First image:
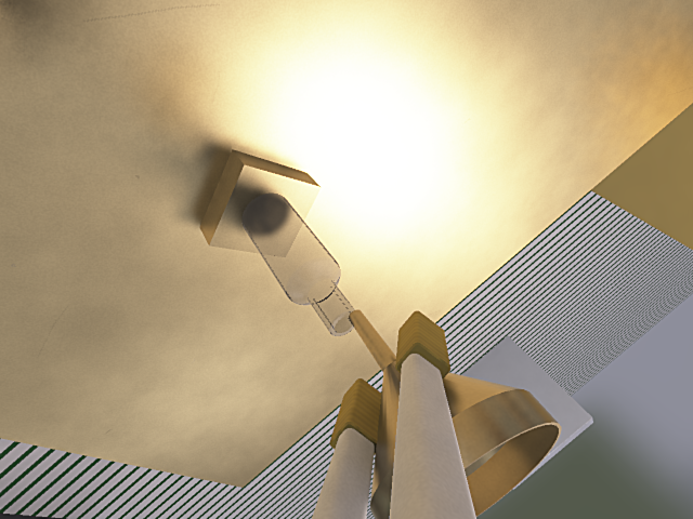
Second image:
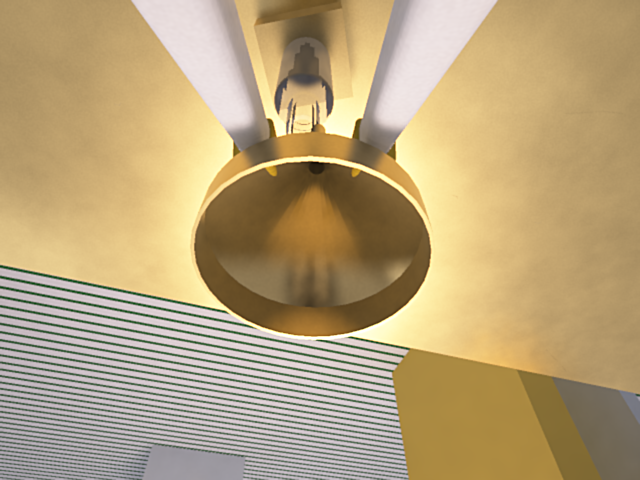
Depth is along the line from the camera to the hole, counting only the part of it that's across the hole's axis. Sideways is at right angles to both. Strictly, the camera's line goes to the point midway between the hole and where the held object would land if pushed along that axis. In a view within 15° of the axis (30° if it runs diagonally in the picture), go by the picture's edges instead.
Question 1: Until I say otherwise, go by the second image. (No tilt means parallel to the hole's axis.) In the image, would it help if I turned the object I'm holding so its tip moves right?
No
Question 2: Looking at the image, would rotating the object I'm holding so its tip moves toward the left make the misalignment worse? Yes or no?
No
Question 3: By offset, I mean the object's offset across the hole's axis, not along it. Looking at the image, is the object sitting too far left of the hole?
No
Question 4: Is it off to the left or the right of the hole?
right
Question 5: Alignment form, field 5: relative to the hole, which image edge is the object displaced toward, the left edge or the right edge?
Right edge
